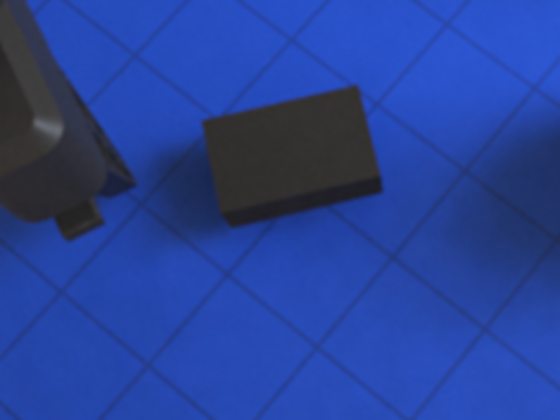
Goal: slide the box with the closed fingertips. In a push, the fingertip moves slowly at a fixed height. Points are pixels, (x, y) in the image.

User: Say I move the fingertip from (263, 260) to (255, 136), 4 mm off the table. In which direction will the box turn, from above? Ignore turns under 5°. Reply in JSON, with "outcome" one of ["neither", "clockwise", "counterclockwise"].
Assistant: {"outcome": "clockwise"}
